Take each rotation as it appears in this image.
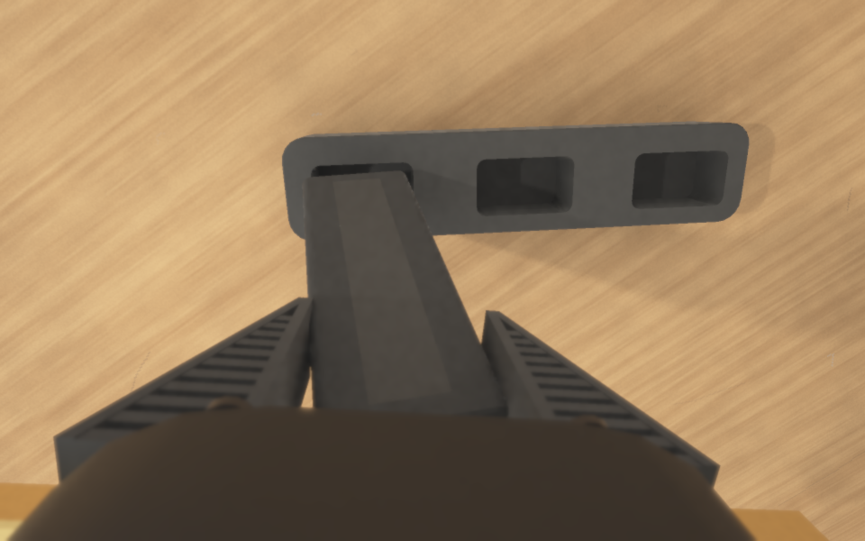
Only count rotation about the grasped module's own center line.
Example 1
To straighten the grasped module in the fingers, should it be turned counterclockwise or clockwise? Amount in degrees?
Clockwise, 6°

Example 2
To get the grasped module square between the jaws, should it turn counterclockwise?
No
